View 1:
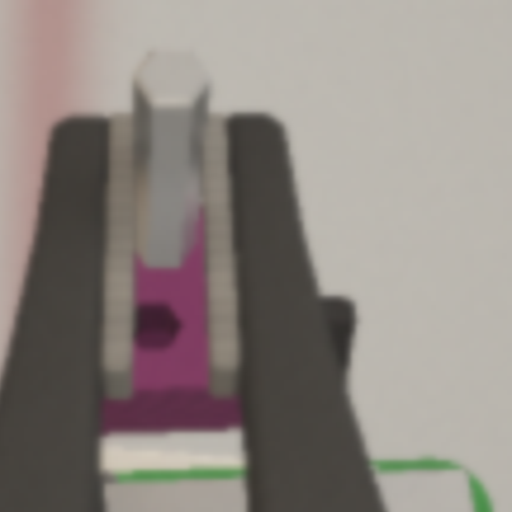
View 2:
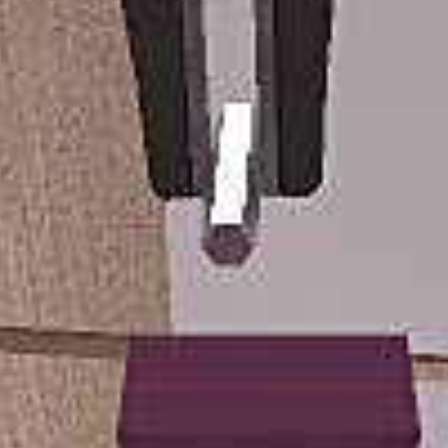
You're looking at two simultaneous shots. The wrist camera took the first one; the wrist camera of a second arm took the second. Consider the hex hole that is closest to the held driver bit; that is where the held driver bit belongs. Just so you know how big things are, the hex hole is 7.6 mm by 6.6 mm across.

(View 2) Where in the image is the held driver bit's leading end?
(227,246)
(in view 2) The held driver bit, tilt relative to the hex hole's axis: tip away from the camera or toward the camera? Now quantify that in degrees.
Away, 1°
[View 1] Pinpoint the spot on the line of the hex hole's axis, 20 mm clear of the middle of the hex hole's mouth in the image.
(151,252)
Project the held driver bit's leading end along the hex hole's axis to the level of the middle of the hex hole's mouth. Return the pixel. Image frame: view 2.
(221,379)
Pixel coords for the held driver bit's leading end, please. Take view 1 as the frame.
(163,245)
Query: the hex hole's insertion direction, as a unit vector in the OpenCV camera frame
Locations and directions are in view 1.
[0.00, 0.55, 0.84]
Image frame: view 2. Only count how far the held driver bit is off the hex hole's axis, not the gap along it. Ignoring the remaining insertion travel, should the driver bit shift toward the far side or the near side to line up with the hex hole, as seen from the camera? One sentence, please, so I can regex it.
It should shift toward the far side.
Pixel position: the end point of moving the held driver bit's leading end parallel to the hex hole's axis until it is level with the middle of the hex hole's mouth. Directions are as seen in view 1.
(164,345)
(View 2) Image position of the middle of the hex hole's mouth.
(210,400)
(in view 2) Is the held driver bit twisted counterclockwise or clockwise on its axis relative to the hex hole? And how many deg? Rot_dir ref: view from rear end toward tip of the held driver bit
Clockwise, 2°
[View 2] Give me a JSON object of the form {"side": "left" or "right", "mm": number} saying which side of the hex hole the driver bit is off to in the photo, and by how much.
{"side": "right", "mm": 1}
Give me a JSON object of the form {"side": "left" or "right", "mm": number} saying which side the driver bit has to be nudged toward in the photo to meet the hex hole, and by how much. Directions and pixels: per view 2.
{"side": "left", "mm": 1}
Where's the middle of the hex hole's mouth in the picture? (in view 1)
(153,326)
